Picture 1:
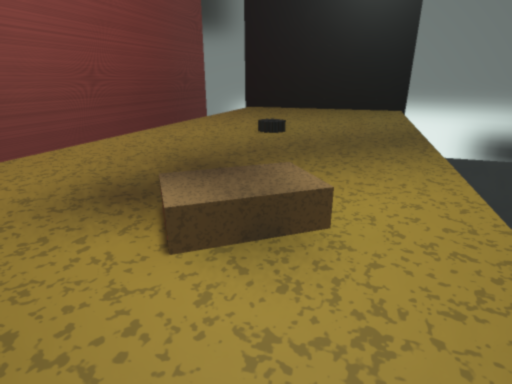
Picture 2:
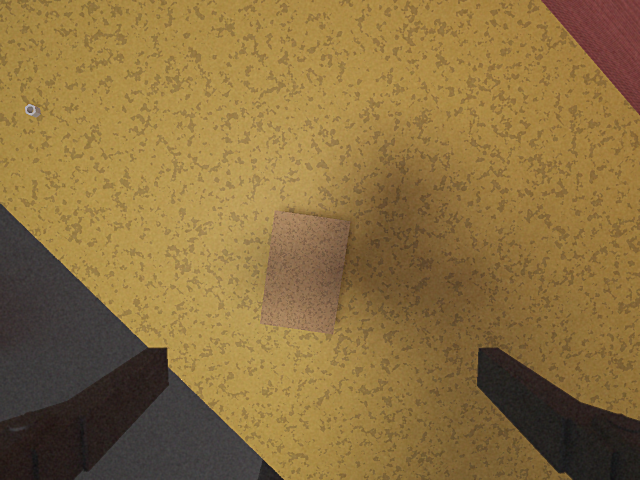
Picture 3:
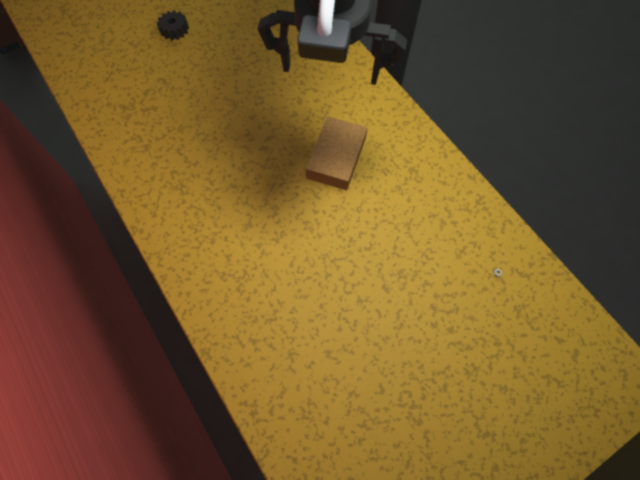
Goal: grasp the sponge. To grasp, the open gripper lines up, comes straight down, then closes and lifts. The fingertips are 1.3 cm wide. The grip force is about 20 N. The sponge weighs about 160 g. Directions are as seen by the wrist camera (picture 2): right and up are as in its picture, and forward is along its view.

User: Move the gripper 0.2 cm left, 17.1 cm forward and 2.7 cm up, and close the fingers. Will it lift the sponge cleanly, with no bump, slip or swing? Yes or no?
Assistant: Yes

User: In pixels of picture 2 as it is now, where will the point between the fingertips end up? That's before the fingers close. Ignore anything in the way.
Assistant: [318, 256]

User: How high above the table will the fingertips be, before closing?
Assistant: 1.1 cm
